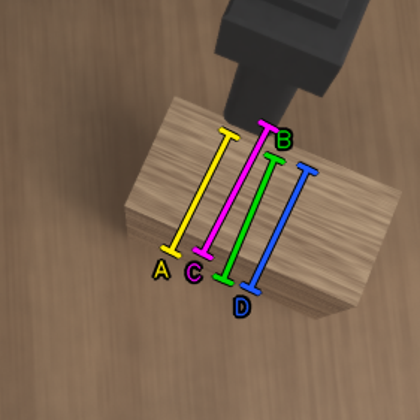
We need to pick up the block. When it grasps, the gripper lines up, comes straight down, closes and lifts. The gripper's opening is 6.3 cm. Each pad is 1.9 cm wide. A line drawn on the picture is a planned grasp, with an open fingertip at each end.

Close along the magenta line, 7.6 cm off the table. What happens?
It slips out of the fingers as they lift.
